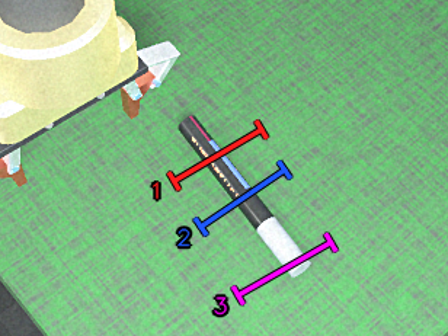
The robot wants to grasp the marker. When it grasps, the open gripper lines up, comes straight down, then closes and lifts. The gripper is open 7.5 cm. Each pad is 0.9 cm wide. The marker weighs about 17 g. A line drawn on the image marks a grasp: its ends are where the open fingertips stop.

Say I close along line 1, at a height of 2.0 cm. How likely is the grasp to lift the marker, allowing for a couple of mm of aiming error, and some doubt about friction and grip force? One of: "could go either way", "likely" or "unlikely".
unlikely
